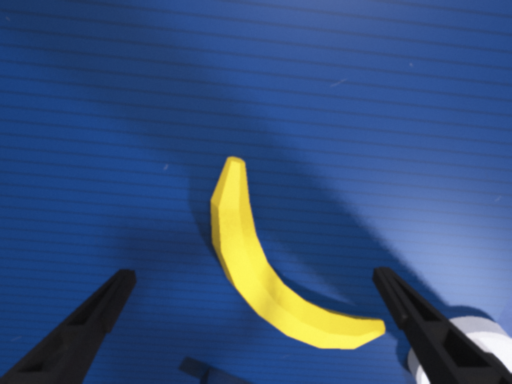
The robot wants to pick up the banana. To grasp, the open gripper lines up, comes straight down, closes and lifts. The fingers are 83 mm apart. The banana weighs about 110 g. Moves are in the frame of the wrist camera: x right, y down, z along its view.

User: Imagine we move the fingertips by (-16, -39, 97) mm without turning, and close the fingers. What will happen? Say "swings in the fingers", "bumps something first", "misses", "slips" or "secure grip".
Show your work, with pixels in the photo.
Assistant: Open fingertips: (168, 177) and (294, 176)
Their height above the table: 14 mm
Way in: clear.
The fingers overlap it by 2 mm from their tips.
They meet a corner or a slope.
That's too steep for friction to hold.
Answer: slips

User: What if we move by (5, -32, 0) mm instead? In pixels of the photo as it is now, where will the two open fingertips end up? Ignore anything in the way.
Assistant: (149, 183) and (385, 181)

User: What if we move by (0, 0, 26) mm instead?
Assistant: (159, 259) and (350, 257)

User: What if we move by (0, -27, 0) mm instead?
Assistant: (136, 197) and (372, 195)

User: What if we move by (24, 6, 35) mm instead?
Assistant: (216, 267) and (396, 266)

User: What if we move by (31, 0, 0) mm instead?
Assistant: (224, 275) and (460, 273)

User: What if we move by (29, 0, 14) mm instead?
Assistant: (222, 265) and (430, 263)
